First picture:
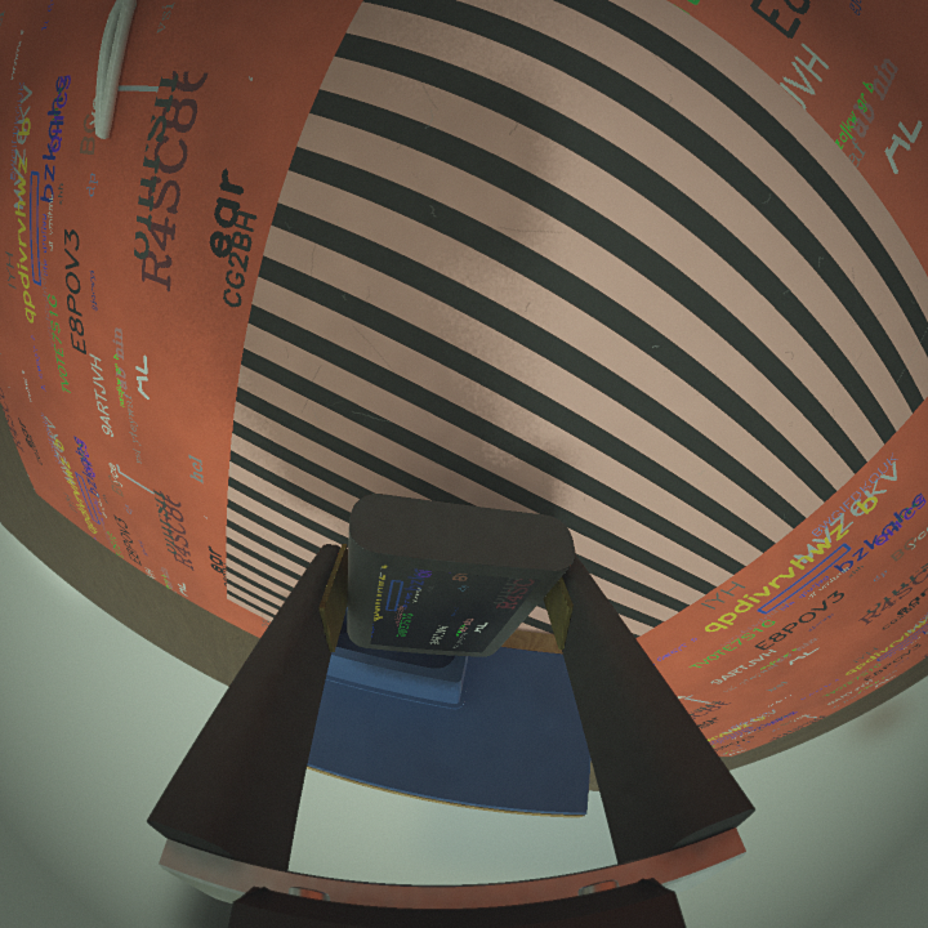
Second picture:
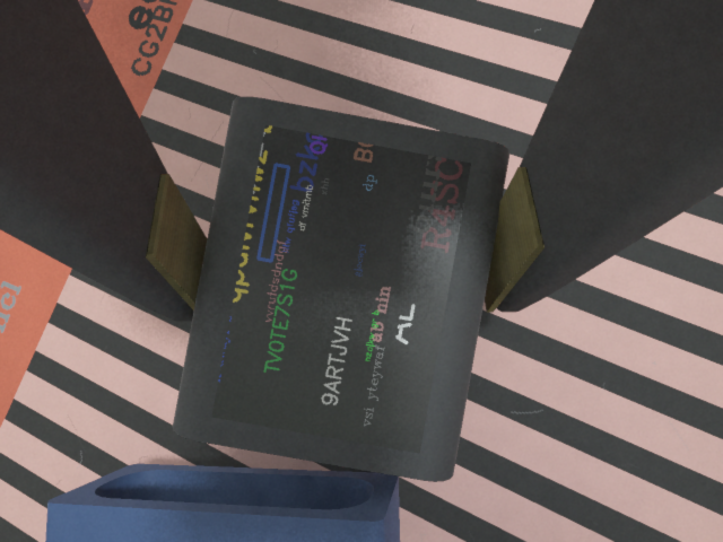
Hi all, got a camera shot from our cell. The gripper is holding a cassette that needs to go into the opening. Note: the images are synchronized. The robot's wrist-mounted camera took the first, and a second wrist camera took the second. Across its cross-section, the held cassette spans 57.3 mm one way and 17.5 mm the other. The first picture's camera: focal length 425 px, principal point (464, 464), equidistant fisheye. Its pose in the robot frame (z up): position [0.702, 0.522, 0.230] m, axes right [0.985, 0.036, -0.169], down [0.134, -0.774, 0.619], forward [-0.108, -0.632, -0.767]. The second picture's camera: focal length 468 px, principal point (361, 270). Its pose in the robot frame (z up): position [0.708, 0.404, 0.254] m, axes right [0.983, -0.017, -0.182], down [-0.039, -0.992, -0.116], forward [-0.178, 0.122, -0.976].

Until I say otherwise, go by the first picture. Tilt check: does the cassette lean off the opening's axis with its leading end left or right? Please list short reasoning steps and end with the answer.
Leading end at (425, 631)
50 mm back along its center line: (454, 565)
If it were straight, that would be at (419, 547)
The difference has a component of 30.2 px right
At about 3.61 px/mm, that's 30.2 / 3.61 = 8.4 mm
Its tail end leans asin(8.4 / 50) = 10° that way, so its leading end points left
Answer: Left

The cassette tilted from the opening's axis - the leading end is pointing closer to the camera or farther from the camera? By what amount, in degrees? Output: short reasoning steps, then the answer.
Leading end at (425, 631)
50 mm back along its center line: (454, 565)
If it were straight, that would be at (419, 547)
The difference has a component of 20.6 px closer to the camera
At about 2.86 px/mm, that's 20.6 / 2.86 = 7.2 mm
Its tail end leans asin(7.2 / 50) = 8° that way, so its leading end points farther from the camera
Answer: 8° farther

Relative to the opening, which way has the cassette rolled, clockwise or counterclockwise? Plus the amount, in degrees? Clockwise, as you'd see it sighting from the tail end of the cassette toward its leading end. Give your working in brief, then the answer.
Across its leading end, its midline runs from (347, 623) to (499, 636)
Matched to the opening, that would run from (351, 609) to (499, 650)
So it's rolled about 12° counterclockwise
Answer: 12° counterclockwise

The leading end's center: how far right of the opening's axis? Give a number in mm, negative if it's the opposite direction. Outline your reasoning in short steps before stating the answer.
Leading end at (425, 631), opening at (382, 635)
Gap along the axis ≈ 8.7 mm
Pushed straight in, it lands at (426, 642)
Its miss has a component of 41.9 px right
Scale that way ≈ 2.56 px/mm
Offset = 41.9 / 2.56 = 16.4 mm
Answer: 16.4

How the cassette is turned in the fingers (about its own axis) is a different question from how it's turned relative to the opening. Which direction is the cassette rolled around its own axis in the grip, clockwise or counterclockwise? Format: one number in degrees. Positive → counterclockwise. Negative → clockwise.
-1

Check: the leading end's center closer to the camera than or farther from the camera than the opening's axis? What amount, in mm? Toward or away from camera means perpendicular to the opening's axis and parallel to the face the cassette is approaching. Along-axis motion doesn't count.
5.6 mm closer
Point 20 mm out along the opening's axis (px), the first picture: (376, 610)
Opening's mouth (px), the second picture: (234, 487)
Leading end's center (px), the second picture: (315, 444)
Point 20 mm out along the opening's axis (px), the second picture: (235, 389)
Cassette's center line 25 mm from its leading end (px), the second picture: (336, 325)
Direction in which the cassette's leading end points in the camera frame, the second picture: [-0.18, 0.98, -0.01]
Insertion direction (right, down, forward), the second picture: [0.02, 0.99, -0.12]
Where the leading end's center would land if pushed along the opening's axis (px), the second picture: (315, 488)
